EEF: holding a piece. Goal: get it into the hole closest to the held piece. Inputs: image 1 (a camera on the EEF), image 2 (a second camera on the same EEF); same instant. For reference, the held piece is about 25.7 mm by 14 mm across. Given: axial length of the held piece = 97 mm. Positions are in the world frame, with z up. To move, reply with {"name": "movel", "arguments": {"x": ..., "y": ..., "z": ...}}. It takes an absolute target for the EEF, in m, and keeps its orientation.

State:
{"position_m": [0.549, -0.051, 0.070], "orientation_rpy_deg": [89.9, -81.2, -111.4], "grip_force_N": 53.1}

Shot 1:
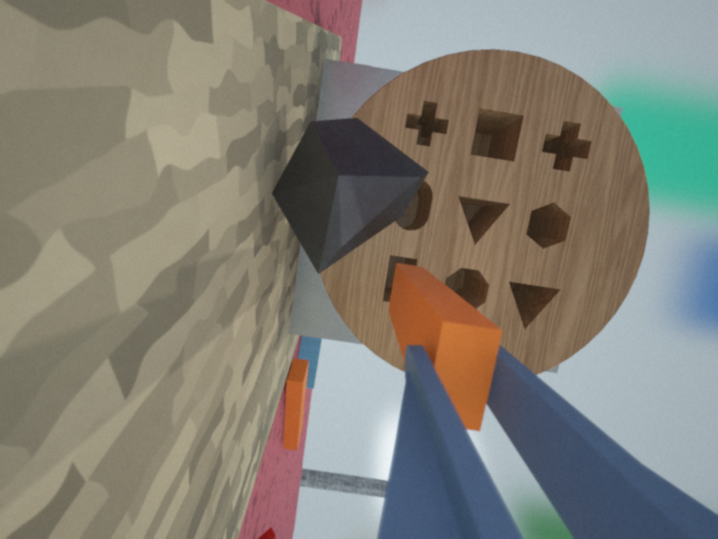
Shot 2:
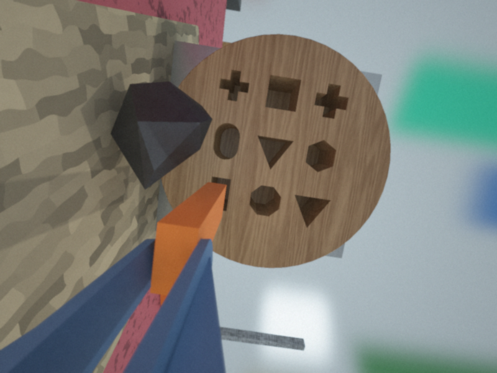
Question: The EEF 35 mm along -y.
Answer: {"name": "movel", "arguments": {"x": 0.549, "y": -0.086, "z": 0.070}}
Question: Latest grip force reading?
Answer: 53.1 N
